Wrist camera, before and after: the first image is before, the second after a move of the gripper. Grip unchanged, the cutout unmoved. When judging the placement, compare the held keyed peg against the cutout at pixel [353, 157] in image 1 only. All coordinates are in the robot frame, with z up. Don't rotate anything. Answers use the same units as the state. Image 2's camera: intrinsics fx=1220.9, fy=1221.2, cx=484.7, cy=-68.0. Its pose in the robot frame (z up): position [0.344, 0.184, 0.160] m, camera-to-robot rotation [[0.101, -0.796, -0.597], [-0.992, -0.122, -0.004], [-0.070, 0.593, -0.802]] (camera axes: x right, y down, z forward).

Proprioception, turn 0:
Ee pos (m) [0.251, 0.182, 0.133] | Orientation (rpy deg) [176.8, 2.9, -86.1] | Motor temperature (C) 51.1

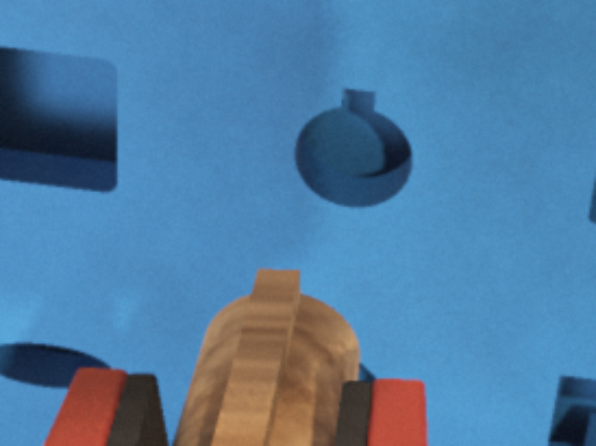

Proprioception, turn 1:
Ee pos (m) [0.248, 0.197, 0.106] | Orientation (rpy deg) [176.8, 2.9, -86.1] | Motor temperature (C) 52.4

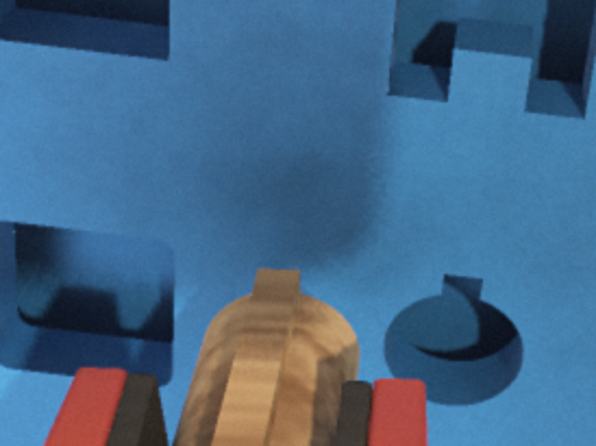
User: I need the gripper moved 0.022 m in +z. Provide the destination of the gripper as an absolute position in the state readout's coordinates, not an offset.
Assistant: [0.248, 0.197, 0.128]
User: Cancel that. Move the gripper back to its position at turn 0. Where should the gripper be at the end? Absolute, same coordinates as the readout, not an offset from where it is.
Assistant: [0.251, 0.182, 0.133]
